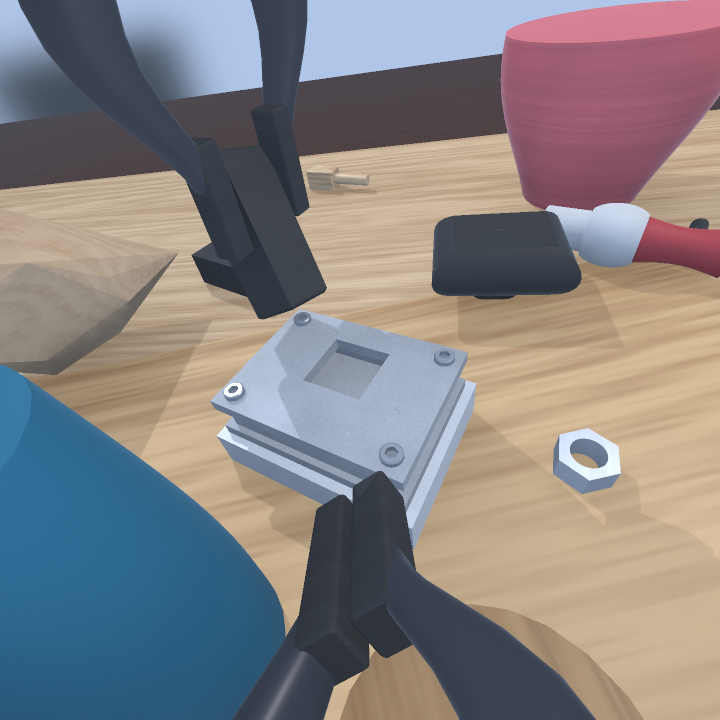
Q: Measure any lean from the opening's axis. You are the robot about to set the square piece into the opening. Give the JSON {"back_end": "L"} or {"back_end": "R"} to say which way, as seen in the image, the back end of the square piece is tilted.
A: {"back_end": "L"}

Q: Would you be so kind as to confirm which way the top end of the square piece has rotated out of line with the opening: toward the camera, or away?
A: Away

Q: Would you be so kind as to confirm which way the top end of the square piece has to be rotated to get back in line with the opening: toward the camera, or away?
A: Toward

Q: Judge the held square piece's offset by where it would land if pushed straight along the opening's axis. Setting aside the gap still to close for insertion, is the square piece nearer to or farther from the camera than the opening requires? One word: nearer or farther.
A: farther

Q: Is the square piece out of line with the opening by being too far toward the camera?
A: No

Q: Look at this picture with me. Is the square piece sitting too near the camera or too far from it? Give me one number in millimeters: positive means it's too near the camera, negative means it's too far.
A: -25 mm

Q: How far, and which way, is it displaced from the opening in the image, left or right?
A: 11 mm left

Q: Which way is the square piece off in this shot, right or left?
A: It's off to the left.
